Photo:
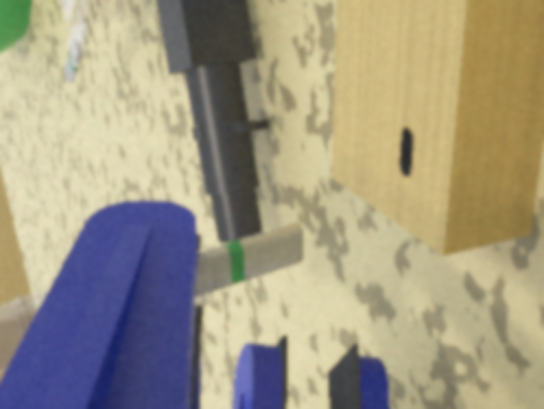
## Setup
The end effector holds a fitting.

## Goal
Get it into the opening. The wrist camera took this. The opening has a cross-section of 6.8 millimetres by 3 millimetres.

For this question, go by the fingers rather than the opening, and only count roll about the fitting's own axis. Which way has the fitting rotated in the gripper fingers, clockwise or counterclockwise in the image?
Clockwise
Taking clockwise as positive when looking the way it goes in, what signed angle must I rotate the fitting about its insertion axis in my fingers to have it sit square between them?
-9°
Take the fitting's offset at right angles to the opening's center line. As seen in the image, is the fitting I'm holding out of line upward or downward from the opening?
downward
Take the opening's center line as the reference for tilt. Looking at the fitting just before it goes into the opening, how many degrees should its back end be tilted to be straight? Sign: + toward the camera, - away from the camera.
+2°
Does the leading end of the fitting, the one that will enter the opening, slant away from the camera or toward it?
toward
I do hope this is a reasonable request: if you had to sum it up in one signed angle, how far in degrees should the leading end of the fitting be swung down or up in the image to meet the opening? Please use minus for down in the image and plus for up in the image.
-5°
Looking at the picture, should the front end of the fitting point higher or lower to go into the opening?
lower
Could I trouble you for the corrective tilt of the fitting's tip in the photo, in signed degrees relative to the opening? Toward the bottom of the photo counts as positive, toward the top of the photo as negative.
+5°
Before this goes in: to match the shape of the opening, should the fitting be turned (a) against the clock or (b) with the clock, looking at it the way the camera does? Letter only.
a
